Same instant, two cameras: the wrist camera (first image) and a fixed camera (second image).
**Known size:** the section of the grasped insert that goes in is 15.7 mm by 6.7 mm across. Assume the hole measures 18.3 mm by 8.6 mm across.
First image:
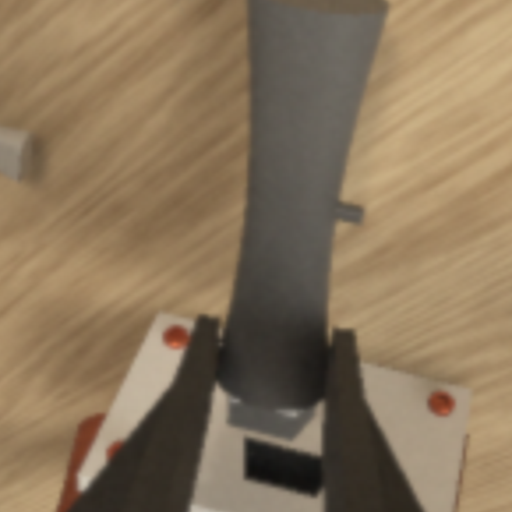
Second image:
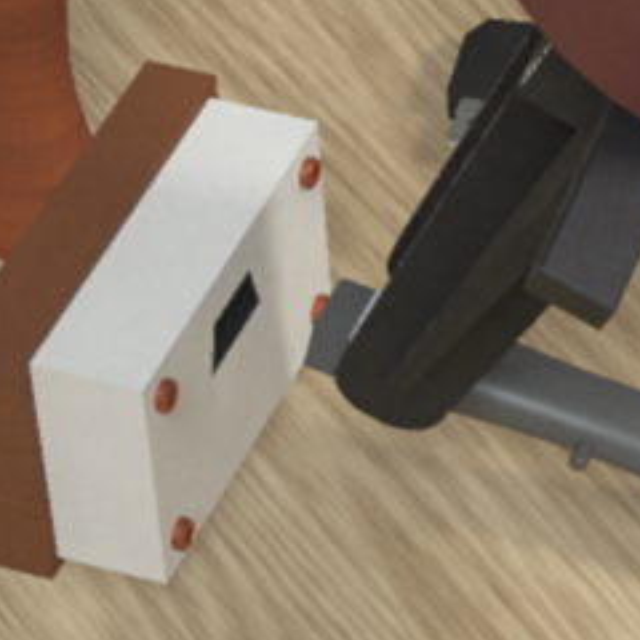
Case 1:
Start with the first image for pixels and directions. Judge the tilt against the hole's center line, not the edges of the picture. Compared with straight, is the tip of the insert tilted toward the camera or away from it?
The tip is tilted 11° toward the camera.
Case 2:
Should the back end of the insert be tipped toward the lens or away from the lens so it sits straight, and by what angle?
Toward the lens, 11°
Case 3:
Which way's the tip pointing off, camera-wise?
Toward the camera.
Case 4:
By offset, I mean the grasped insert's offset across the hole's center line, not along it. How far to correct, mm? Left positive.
-4.5 mm
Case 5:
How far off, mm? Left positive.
4.5 mm
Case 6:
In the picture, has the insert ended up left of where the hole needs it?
Yes
